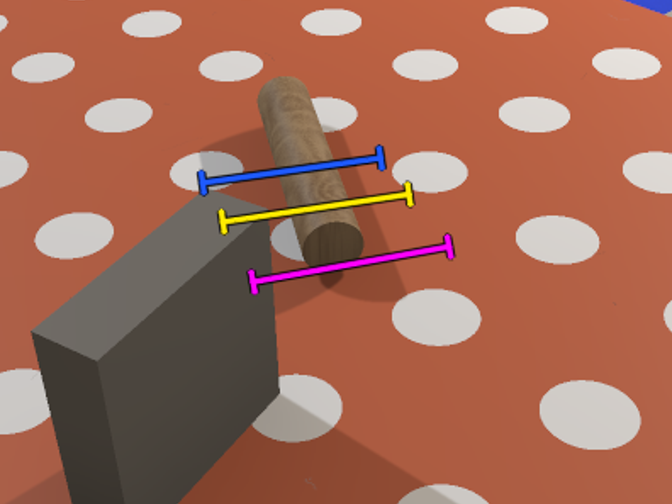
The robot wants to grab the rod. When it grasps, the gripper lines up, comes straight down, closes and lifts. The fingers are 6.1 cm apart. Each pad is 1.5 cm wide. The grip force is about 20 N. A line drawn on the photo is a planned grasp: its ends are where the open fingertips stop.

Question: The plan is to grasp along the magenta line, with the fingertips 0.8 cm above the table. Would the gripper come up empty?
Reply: Yes
